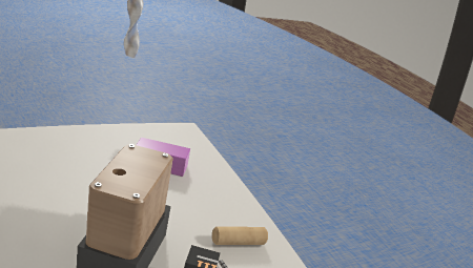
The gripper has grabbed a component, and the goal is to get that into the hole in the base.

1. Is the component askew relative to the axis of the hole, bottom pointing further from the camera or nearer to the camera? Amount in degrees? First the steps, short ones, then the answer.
If it were straight, the component would be seen about 73° from end-on
It's seen about 76° from end-on
Its upper end leans 76 - 73 = 3° further from the camera, so its bottom points nearer to the camera
Answer: 3° nearer

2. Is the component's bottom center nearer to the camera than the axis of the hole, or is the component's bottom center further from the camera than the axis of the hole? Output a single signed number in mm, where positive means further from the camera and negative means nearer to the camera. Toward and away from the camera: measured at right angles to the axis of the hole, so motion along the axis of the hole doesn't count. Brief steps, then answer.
Bottom at (130, 55), hole at (119, 171)
Gap along the axis ≈ 75.1 mm
Pushed straight in, it lands at (119, 175)
Its miss has a component of 3.6 px nearer to the camera
Scale that way ≈ 0.83 px/mm
Offset = 3.6 / 0.83 = 4.3 mm
Answer: -4.3

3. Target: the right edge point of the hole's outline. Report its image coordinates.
(126, 172)

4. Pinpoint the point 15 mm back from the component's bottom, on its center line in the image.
(132, 28)

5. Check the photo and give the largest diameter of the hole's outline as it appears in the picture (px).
14

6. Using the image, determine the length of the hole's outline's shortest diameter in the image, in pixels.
7
